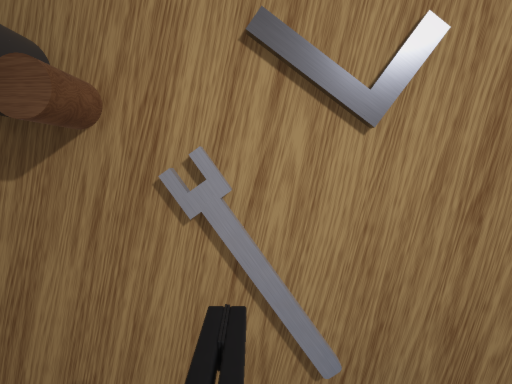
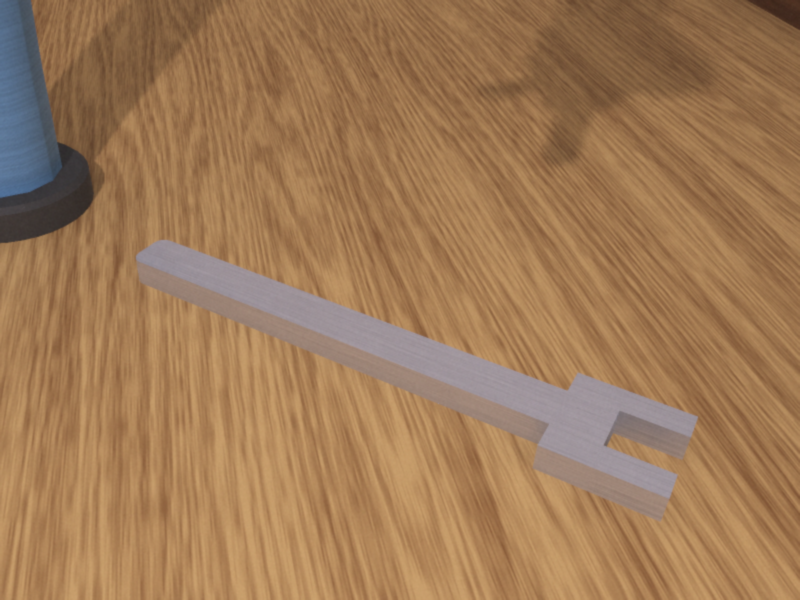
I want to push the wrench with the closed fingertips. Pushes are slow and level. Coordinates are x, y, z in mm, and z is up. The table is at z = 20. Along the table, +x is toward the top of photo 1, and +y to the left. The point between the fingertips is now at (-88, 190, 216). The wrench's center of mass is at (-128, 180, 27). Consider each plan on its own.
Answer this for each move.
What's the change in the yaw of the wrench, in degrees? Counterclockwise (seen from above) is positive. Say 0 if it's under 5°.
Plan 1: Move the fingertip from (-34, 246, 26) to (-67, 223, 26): 0
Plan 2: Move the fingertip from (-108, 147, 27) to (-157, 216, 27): -22
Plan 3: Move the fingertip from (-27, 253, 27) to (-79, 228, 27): 0
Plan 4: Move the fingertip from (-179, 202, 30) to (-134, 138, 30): 22
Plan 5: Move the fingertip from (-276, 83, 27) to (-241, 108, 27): 0
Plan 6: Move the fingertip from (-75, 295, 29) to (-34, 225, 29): -16
